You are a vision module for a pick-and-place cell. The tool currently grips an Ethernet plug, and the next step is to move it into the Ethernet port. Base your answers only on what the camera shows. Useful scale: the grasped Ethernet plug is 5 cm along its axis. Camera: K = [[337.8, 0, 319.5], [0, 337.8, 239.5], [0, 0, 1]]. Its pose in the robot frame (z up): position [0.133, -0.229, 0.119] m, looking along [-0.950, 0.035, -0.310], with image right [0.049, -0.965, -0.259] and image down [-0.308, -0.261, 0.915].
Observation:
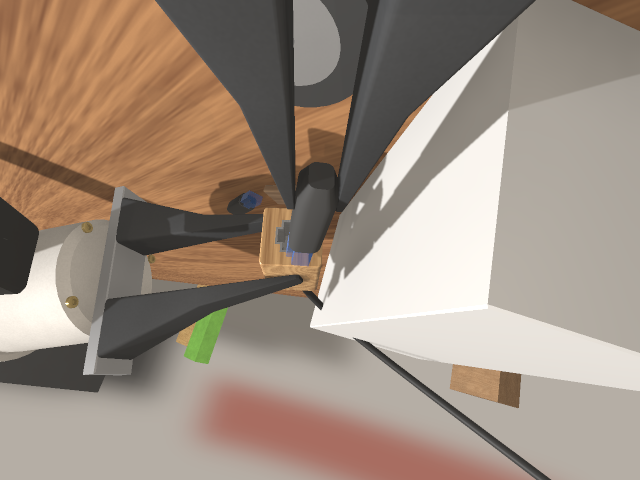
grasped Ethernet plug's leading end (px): (300, 252)
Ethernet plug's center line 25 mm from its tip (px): (308, 221)
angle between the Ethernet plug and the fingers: 7°
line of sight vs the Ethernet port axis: 22°
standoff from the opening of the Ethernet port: 2.0 mm
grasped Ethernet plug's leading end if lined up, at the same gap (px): (292, 234)
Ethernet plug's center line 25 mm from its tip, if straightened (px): (300, 226)
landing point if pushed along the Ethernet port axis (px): (300, 253)

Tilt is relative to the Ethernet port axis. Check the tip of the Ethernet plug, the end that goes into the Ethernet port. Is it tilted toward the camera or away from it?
Toward the camera

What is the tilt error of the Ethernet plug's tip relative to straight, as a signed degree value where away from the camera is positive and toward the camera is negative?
-4°

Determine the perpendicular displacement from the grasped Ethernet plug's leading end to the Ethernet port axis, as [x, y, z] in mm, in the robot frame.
[-0.5, 5.4, -6.4]

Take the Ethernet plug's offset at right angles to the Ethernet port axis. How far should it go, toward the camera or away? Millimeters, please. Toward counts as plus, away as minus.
-7.8 mm

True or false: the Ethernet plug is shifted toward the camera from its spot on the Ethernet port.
True

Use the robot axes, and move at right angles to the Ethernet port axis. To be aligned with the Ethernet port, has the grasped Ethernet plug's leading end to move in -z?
yes

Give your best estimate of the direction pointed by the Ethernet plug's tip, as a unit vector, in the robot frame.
[-0.98, 0.07, 0.16]

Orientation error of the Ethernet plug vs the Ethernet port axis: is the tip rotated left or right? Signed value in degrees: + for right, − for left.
-6

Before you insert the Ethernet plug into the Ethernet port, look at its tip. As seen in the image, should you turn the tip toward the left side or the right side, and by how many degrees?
The right side, 6 degrees

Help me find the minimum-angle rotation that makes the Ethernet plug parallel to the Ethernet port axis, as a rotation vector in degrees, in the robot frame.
[0, -5, 5]
